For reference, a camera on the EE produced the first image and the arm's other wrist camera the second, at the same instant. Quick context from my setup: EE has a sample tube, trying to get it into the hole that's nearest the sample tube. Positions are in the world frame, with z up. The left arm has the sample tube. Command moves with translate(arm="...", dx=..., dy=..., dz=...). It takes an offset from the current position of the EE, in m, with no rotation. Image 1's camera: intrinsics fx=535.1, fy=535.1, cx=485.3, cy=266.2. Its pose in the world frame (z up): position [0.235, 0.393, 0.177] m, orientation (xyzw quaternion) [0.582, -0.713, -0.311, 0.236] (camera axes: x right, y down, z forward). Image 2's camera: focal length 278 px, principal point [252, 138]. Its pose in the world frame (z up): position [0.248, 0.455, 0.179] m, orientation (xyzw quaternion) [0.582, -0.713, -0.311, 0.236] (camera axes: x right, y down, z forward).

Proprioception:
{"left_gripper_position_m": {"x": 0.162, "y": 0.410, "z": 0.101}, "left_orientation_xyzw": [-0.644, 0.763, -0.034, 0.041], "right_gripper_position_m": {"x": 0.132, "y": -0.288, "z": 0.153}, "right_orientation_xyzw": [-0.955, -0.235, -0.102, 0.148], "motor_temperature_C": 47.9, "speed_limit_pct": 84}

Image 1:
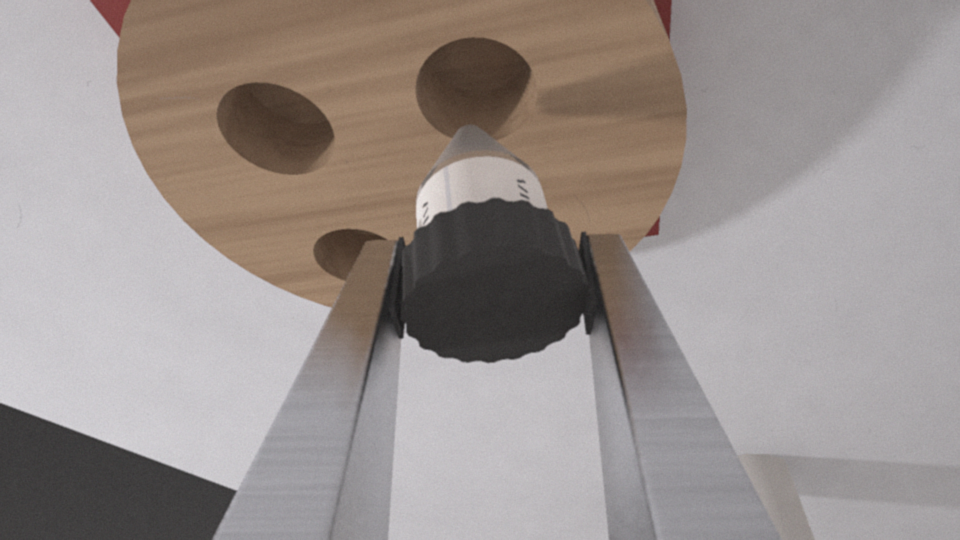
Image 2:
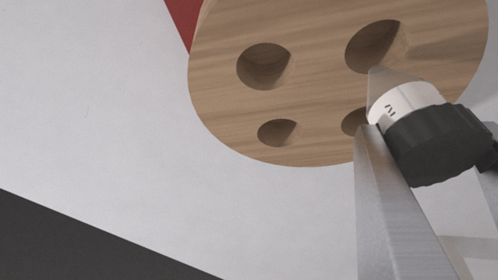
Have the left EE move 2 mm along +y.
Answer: translate(arm="left", dx=0.000, dy=0.002, dz=0.000)
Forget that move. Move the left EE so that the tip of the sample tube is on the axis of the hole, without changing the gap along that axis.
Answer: translate(arm="left", dx=0.005, dy=-0.003, dz=0.000)
